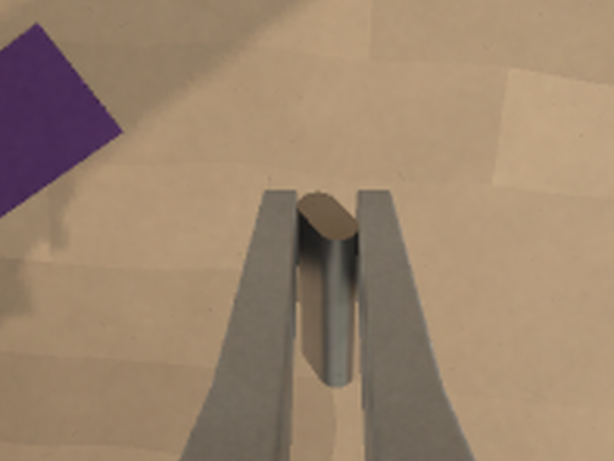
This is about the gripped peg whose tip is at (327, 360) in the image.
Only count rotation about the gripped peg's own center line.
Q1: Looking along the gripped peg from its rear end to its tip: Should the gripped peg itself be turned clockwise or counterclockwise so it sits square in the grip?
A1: clockwise
